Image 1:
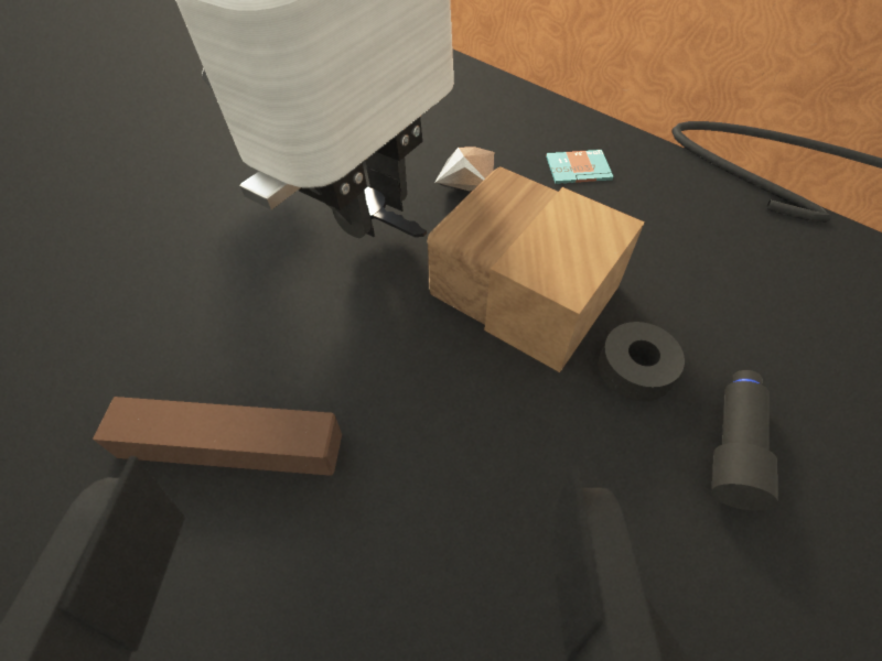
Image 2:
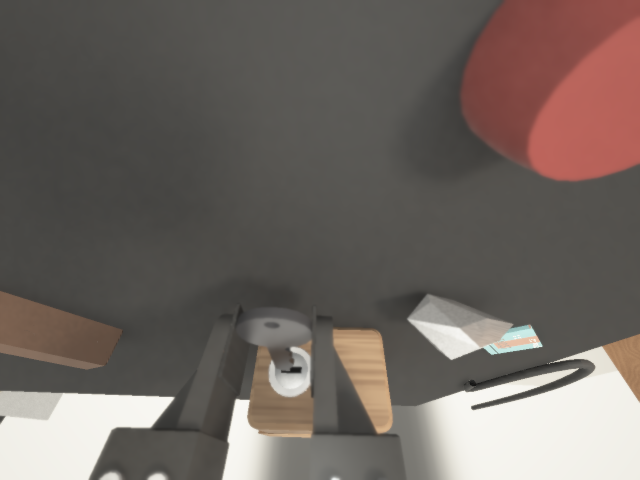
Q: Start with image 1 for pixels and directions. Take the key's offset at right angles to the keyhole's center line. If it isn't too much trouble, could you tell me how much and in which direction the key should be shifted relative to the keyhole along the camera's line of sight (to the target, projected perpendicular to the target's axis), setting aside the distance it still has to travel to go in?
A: 1.7 mm away from the camera
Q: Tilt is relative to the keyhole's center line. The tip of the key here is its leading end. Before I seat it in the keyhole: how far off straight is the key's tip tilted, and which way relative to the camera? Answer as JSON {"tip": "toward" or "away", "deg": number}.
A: {"tip": "toward", "deg": 2}
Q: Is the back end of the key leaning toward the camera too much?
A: No
